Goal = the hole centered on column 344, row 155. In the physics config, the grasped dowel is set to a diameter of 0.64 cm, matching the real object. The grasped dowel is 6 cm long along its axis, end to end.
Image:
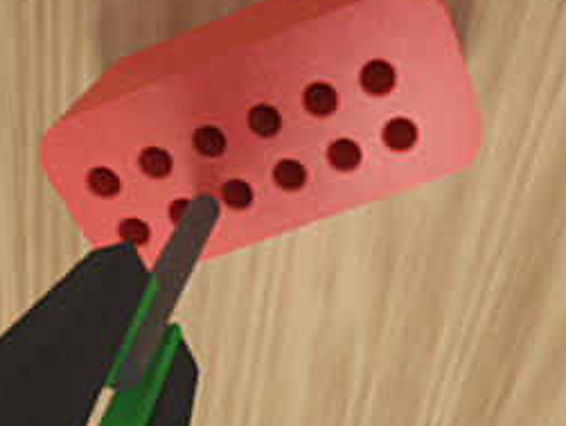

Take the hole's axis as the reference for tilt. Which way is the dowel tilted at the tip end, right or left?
Right
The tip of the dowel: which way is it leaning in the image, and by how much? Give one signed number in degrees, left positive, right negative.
-1.6°
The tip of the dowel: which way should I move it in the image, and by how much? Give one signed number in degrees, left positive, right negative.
1.6°
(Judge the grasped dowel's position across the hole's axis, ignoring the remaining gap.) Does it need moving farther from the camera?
No.
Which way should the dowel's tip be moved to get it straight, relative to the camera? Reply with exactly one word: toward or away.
toward
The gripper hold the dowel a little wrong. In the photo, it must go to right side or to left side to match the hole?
Right side
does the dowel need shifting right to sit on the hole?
yes
